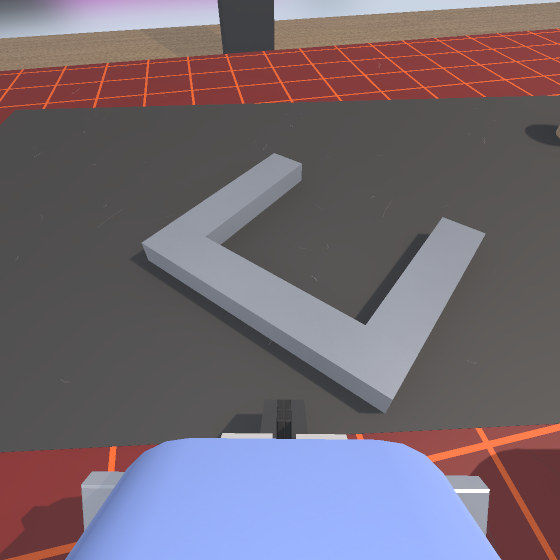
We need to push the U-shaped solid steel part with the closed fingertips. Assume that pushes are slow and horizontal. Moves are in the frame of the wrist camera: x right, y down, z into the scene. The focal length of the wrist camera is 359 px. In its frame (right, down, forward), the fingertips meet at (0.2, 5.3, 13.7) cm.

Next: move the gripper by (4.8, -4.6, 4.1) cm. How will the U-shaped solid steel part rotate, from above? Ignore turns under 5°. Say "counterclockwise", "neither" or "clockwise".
counterclockwise

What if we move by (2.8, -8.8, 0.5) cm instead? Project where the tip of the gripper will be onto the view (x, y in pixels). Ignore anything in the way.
(354, 192)

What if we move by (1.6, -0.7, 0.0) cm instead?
(325, 401)
